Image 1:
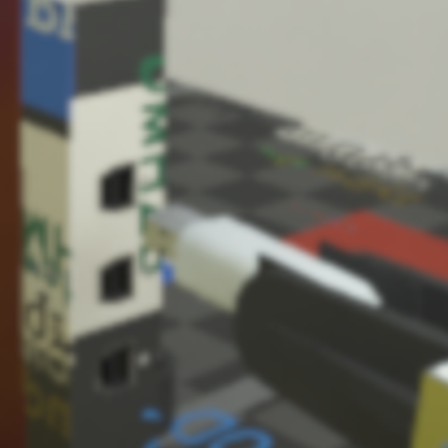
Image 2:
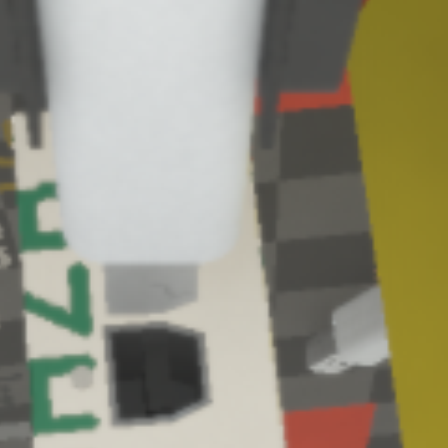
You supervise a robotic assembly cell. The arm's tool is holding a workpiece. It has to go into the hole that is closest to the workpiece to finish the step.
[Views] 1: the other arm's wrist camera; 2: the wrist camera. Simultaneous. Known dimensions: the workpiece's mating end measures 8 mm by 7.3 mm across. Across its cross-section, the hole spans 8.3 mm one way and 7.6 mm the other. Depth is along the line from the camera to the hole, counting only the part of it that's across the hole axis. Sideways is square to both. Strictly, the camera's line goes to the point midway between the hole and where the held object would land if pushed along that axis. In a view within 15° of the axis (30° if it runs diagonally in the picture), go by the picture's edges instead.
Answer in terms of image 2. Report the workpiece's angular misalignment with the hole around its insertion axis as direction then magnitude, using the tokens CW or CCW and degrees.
CW 5
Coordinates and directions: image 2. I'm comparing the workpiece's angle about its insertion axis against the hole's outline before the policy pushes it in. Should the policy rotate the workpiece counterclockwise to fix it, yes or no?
Yes.
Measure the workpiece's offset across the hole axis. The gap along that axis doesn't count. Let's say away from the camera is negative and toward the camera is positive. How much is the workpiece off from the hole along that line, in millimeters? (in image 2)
-4.1 mm
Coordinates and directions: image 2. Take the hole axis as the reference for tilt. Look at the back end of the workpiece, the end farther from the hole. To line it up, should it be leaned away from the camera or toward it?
Toward it
